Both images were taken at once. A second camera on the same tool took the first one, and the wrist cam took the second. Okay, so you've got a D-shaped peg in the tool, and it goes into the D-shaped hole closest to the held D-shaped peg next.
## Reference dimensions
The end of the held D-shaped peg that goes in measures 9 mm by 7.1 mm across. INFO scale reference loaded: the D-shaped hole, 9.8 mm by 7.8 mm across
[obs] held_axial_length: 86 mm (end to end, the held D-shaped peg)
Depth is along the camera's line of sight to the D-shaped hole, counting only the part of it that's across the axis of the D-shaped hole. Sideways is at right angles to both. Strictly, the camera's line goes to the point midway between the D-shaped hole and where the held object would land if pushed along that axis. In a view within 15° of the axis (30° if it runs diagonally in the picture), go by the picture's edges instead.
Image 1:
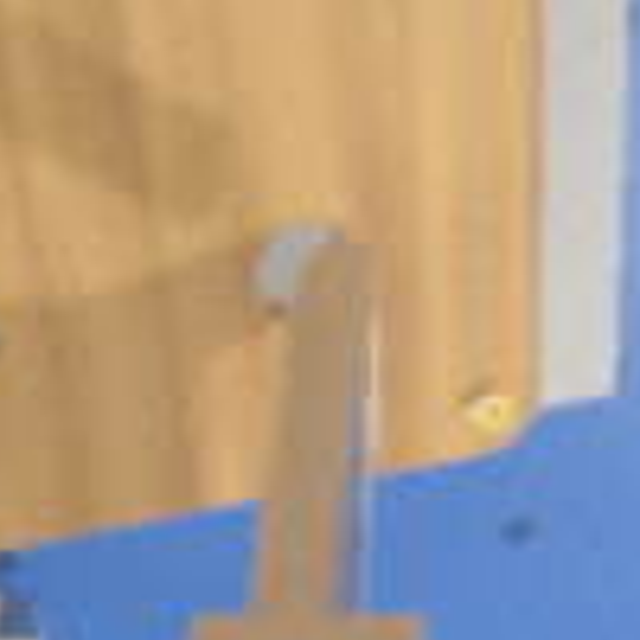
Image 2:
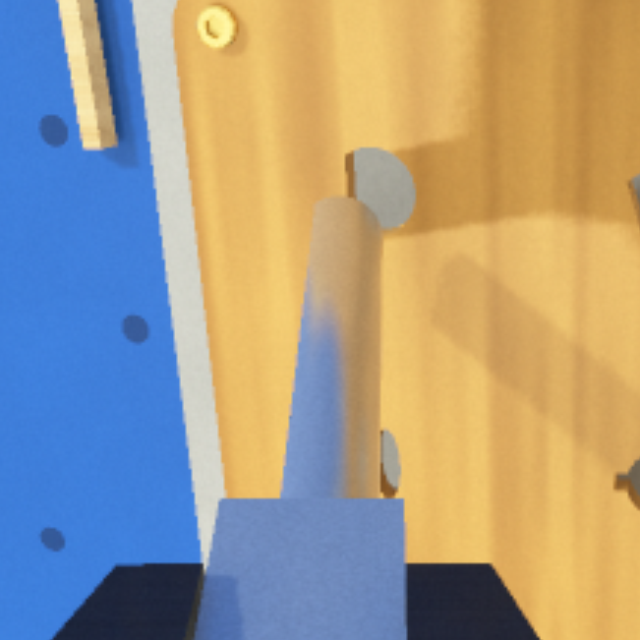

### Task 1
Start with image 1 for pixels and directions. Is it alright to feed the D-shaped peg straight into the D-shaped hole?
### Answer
No. Tilt the D-shaped peg's tail end 12° to the right and 12° away from the viewer, pivoting on its tip. Roll it 4° anticlockwise, as seen from its tail end. Shift the D-shaped peg 2 mm to the left and 2 mm away from the viewer. Then guide it straight in.
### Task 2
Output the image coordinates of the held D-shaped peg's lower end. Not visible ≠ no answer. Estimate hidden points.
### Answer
(346, 291)
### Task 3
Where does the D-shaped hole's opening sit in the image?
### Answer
(311, 273)
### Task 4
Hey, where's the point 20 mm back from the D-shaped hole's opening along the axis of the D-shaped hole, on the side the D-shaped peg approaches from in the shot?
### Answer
(369, 390)
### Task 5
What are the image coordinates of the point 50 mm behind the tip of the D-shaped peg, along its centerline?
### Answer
(321, 609)
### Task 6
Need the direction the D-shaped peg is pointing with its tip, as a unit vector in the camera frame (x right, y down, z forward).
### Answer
[-0.02, -0.58, 0.82]
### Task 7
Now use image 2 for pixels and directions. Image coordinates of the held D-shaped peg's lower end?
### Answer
(340, 236)
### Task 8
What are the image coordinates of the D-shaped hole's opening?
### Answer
(372, 192)
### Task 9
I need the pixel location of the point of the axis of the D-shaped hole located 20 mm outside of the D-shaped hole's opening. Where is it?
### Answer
(314, 242)
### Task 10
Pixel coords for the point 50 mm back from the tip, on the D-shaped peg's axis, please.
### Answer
(321, 493)
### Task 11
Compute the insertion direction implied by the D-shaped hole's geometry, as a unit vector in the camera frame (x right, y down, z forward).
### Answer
[0.25, -0.46, 0.85]
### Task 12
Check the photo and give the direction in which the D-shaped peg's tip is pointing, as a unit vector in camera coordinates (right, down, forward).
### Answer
[-0.02, -0.58, 0.82]
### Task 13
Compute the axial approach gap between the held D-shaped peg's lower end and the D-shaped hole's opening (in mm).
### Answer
9 mm
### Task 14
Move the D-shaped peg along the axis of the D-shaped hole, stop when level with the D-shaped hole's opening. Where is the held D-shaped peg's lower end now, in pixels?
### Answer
(363, 215)
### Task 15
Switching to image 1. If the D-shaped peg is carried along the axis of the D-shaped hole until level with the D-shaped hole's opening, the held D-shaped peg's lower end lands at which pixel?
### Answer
(321, 244)
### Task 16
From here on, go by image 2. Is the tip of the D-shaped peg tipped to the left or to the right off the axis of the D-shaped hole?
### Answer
Left
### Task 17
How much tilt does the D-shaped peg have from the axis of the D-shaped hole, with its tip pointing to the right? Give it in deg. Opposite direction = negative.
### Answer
-16
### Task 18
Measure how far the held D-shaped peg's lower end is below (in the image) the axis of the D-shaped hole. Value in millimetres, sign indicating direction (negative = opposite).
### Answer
3
